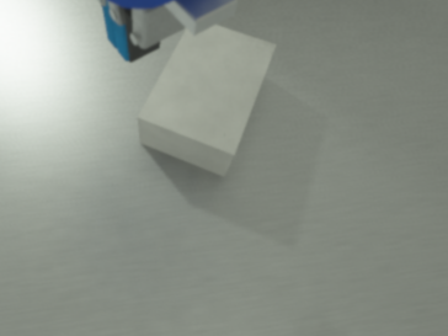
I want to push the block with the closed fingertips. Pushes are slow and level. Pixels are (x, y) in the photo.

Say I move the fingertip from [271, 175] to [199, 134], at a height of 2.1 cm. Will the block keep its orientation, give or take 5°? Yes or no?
No
